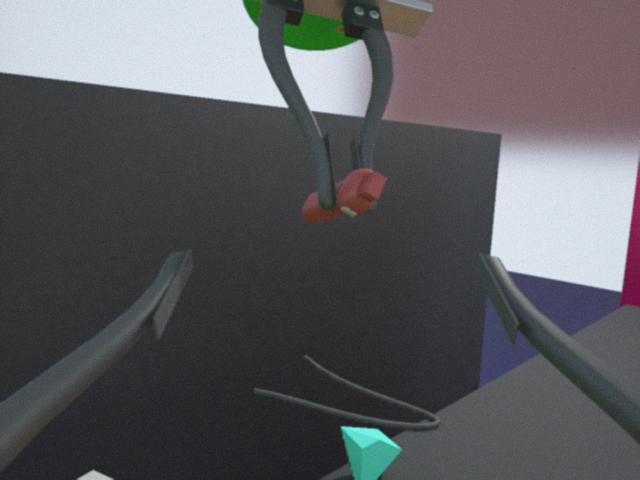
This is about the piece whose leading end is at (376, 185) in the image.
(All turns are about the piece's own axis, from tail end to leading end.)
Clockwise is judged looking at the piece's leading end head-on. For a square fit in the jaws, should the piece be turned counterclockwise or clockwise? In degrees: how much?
counterclockwise, 24°

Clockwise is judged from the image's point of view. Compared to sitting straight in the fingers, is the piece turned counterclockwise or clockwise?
clockwise

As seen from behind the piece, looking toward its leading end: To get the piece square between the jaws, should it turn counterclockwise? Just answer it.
no
